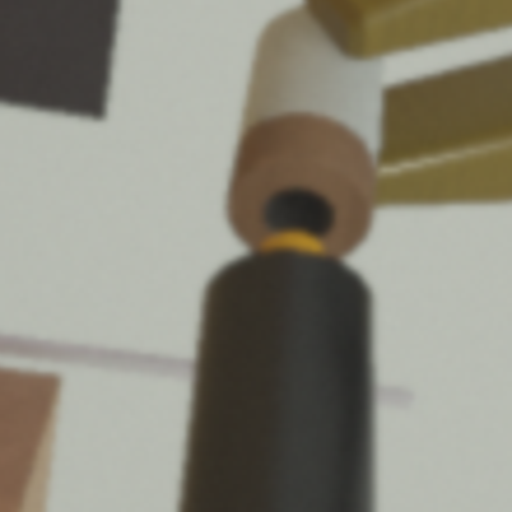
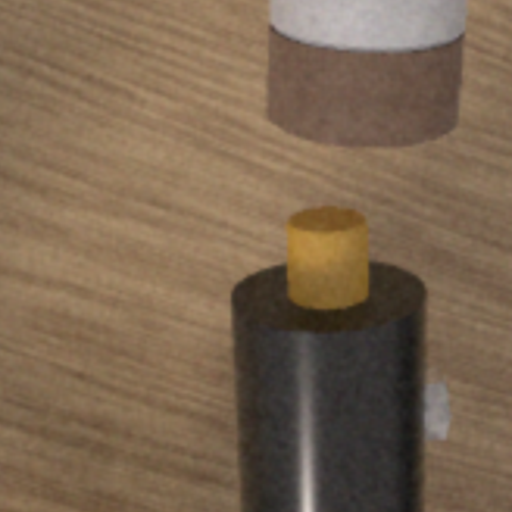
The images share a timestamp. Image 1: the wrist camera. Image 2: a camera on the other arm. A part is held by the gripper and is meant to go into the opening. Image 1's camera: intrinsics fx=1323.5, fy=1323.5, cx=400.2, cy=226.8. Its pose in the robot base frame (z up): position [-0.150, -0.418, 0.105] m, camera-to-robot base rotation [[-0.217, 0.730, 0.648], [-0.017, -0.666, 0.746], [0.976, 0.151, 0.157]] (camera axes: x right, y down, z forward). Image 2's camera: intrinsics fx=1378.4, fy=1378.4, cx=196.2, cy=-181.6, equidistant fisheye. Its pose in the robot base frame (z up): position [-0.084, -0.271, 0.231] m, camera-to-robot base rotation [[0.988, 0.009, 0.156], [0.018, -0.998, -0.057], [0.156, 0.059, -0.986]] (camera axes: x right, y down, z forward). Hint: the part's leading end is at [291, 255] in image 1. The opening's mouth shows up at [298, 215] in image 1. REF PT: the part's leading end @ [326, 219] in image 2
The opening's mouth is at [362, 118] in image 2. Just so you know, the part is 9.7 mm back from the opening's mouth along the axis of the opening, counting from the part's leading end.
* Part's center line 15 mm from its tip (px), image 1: [285, 365]
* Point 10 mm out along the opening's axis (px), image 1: [291, 275]
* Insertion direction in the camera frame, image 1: [0.03, -0.66, 0.75]
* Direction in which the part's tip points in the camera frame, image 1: [-0.02, -0.71, 0.70]
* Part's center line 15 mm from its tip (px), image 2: [330, 367]
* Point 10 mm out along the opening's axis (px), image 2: [355, 222]
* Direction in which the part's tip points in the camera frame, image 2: [-0.05, -1.00, -0.05]
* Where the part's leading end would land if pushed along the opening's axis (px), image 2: [332, 118]
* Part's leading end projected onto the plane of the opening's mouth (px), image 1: [299, 197]

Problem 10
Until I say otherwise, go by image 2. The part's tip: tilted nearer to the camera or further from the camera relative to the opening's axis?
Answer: Further

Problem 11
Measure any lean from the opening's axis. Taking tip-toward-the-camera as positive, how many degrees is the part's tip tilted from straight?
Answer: -2 degrees

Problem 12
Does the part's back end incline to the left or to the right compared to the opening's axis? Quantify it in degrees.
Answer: 4° right

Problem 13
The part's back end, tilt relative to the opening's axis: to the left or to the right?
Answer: Right
